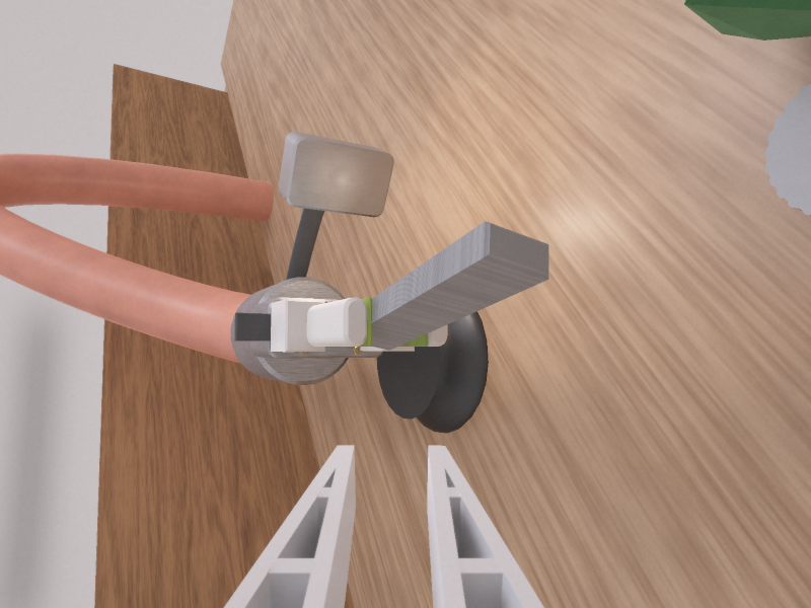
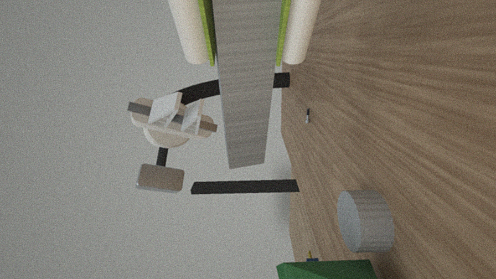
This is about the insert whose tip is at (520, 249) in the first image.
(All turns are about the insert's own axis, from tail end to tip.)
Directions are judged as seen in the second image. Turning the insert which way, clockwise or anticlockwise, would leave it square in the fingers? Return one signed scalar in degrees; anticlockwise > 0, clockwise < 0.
-12
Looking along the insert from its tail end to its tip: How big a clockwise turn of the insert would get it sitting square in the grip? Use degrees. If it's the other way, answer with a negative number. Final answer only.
12
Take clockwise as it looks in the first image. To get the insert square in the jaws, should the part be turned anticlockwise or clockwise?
anticlockwise
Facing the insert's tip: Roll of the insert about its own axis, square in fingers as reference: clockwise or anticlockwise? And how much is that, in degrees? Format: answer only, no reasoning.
12° clockwise
